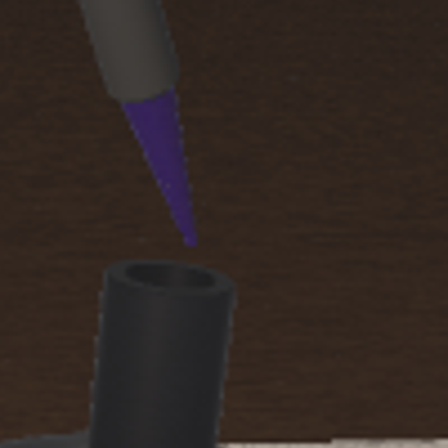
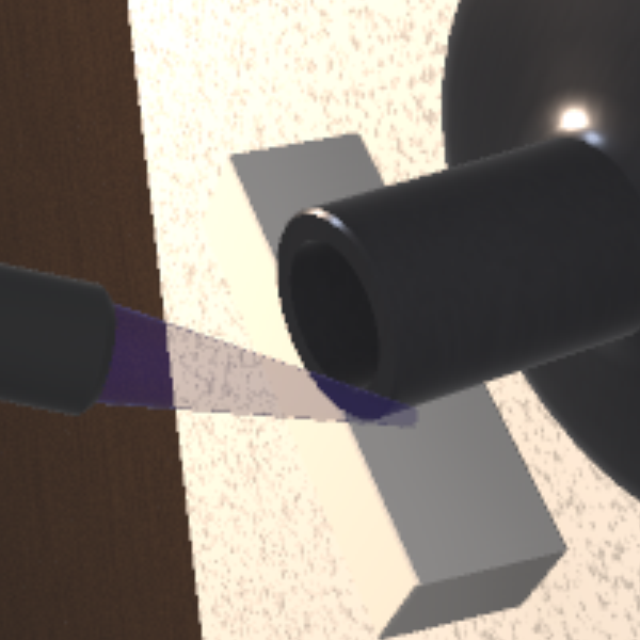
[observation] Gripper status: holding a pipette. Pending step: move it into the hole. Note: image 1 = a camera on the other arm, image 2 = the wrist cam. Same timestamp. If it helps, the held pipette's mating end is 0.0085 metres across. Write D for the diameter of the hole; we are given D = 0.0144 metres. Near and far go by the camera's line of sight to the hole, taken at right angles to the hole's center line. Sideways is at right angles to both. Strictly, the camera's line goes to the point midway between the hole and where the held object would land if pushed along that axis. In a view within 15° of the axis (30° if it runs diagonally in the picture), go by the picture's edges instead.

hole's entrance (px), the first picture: (170, 276)
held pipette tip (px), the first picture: (192, 244)
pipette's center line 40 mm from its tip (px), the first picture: (124, 15)
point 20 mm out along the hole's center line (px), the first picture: (185, 144)
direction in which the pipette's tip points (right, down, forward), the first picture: [0.23, 0.75, 0.62]
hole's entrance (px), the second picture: (333, 315)
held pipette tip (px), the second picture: (413, 417)
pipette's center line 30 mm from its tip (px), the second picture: (79, 347)
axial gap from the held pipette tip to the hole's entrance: 2 mm
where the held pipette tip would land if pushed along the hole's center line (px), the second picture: (430, 411)
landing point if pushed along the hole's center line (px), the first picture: (191, 255)
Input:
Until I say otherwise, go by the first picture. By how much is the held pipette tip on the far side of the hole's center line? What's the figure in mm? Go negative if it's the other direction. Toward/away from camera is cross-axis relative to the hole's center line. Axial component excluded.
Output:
15
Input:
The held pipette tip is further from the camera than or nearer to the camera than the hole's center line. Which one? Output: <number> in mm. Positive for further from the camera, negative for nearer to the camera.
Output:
15
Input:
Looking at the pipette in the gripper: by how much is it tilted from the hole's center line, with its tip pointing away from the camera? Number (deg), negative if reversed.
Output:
20
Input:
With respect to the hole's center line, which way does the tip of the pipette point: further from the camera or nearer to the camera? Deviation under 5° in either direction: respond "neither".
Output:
further
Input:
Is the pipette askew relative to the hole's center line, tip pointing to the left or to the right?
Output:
right
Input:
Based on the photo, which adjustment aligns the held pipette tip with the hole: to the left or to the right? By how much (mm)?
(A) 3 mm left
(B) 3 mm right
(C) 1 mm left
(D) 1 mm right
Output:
A
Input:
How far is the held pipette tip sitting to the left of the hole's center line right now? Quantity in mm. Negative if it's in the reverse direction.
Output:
-3
